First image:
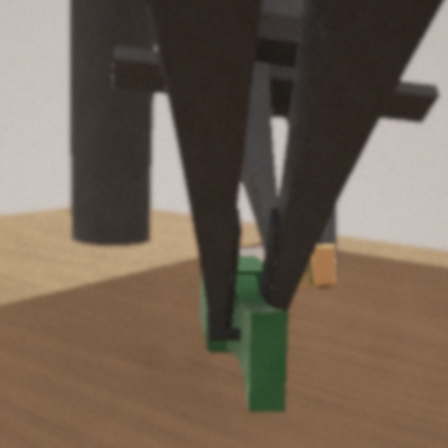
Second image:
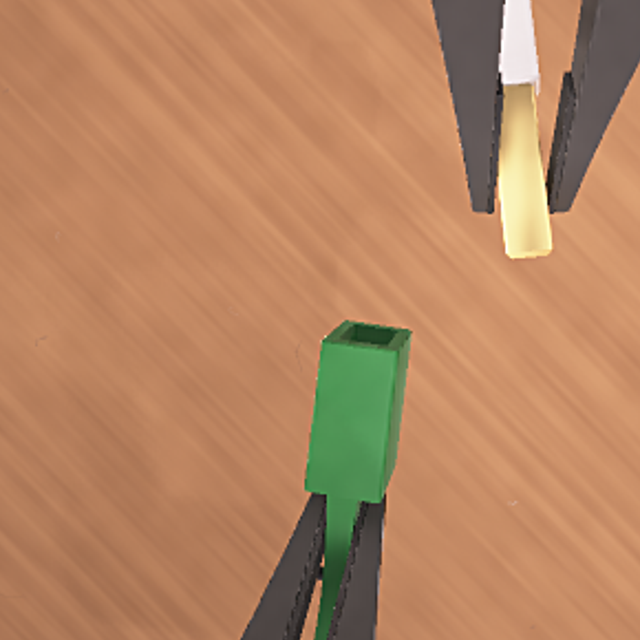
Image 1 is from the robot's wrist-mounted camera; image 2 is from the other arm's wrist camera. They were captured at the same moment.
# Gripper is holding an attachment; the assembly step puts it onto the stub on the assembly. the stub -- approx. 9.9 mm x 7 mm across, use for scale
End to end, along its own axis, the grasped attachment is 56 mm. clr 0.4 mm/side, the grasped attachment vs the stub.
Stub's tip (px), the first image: (323, 265)
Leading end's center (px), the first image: (229, 290)
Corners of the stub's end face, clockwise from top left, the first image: (311, 247), (334, 246), (335, 283), (313, 284)
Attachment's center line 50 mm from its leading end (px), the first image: (262, 351)
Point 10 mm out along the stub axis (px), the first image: (344, 264)
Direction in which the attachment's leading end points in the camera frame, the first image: [0.01, -0.22, 0.98]
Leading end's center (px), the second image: (369, 334)
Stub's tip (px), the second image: (530, 256)
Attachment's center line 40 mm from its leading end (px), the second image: (340, 577)
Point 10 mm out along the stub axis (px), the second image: (537, 322)
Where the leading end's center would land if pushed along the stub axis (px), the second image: (364, 273)
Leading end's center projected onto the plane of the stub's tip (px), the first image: (215, 289)
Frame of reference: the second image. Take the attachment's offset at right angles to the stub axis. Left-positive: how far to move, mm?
-26.4 mm
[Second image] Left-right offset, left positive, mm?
26.4 mm
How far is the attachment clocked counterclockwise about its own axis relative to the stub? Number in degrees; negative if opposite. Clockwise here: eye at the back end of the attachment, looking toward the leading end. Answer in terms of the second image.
-2.3
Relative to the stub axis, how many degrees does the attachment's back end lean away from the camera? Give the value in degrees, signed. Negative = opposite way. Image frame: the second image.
9.5
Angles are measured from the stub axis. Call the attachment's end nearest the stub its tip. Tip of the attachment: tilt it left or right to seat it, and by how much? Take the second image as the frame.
Left by 12.4°
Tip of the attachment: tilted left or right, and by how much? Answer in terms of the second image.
Right by 12.4°
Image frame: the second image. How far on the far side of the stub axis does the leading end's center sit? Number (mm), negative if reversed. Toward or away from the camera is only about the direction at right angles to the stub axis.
7.5
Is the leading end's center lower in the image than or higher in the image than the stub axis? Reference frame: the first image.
Lower
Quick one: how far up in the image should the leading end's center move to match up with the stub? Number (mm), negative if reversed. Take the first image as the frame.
5.7
